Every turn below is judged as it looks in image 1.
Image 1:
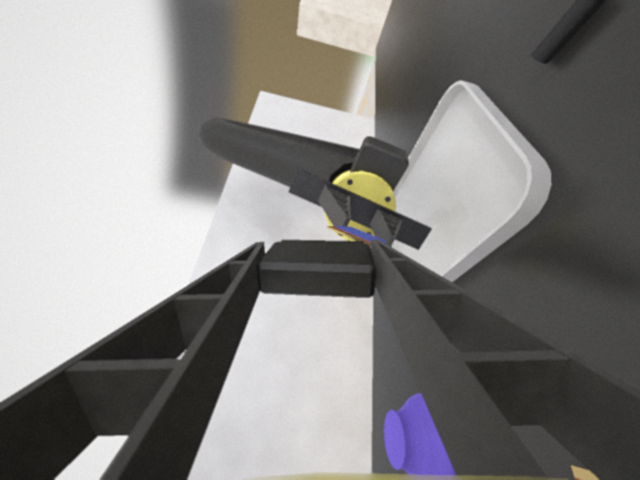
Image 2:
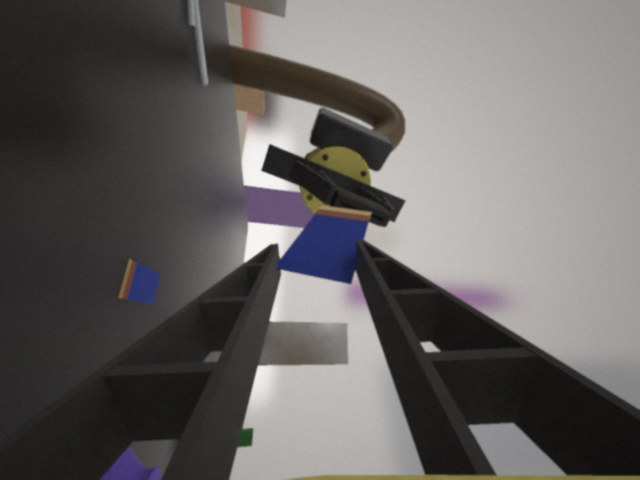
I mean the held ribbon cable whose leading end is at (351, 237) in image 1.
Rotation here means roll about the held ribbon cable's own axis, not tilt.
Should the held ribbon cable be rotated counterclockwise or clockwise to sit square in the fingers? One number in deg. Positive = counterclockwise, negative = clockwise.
-3
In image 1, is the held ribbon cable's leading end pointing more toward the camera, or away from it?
Toward
